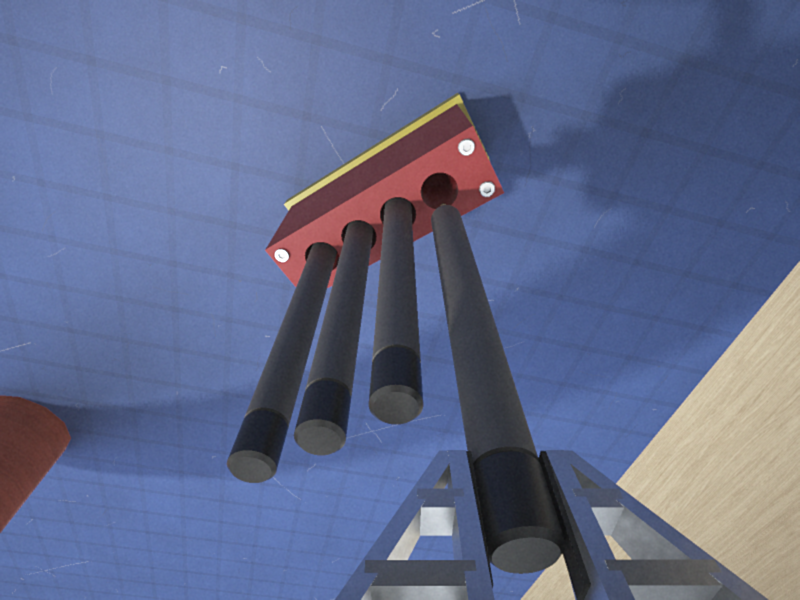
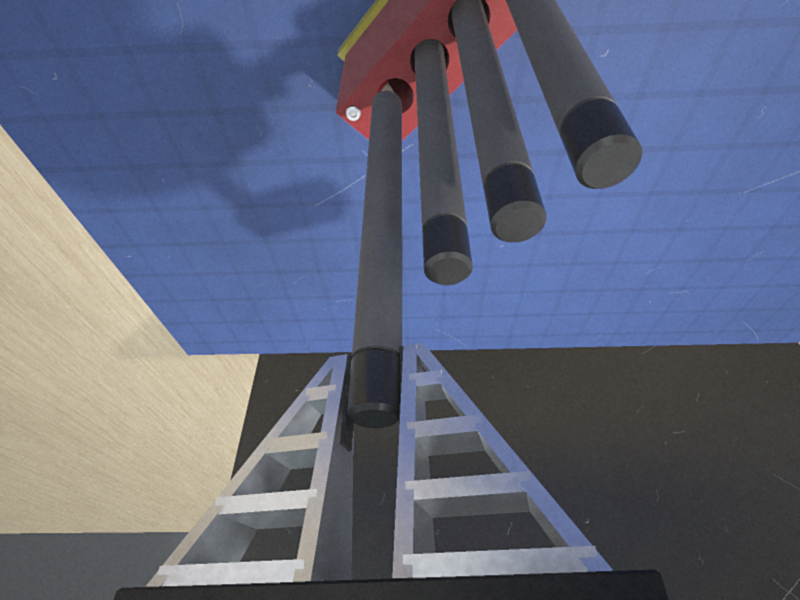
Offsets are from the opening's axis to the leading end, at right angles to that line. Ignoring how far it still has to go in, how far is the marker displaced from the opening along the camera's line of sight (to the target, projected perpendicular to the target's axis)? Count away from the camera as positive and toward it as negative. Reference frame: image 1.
+5.8 mm
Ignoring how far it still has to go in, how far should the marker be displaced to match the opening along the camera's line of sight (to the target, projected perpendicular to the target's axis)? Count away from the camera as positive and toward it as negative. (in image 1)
-5.8 mm
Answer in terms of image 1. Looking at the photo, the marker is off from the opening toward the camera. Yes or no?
No
